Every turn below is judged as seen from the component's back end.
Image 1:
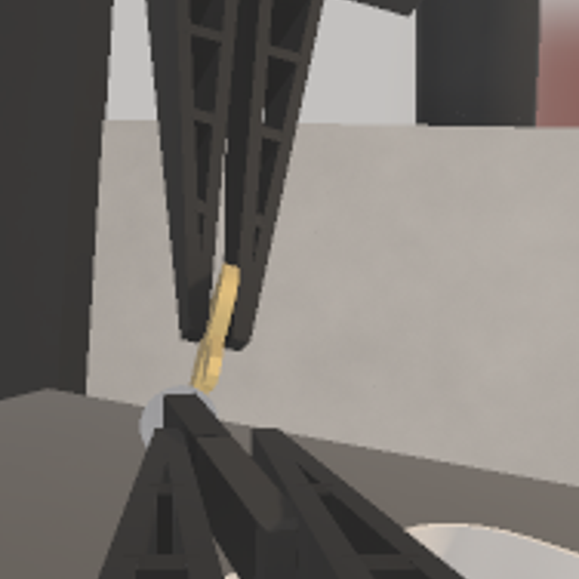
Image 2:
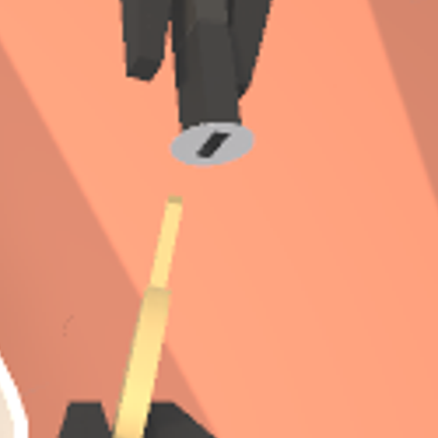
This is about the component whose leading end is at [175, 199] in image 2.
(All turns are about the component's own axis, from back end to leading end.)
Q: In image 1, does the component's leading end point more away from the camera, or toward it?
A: Toward
